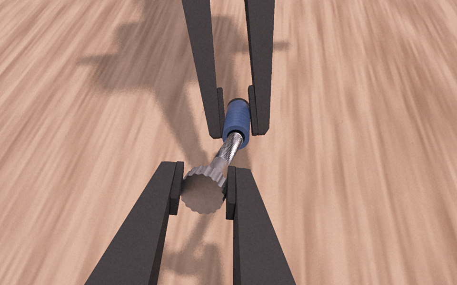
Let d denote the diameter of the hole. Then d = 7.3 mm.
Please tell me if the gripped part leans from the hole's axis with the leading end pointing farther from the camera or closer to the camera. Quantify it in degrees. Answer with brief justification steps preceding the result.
Leading end at (235, 139)
30 mm back along its center line: (212, 176)
If it were straight, that would be at (231, 180)
The difference has a component of 1.0 px closer to the camera
At about 2.64 px/mm, that's 1.0 / 2.64 = 0.4 mm
Its tail end leans asin(0.4 / 30) = 1° that way, so its leading end points farther from the camera
Answer: Farther, 1 deg
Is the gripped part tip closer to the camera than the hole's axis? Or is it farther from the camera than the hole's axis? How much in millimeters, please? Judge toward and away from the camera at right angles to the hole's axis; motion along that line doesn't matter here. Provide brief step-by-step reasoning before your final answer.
Leading end at (235, 139), hole at (235, 137)
Gap along the axis ≈ 5.9 mm
Pushed straight in, it lands at (236, 132)
Its miss has a component of 5.4 px closer to the camera
Scale that way ≈ 2.3 px/mm
Offset = 5.4 / 2.3 = 2.3 mm
Answer: Closer, 2.3 mm
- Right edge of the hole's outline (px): (245, 138)
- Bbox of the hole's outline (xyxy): [226, 129, 245, 146]
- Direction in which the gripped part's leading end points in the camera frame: [0.26, -0.41, 0.87]
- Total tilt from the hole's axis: 12 deg
